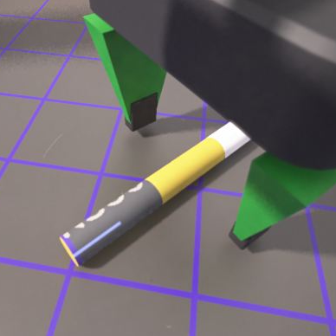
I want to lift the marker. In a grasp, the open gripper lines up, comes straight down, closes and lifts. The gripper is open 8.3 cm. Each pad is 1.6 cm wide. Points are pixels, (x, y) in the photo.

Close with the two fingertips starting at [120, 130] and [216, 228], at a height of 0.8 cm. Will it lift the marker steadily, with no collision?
Yes
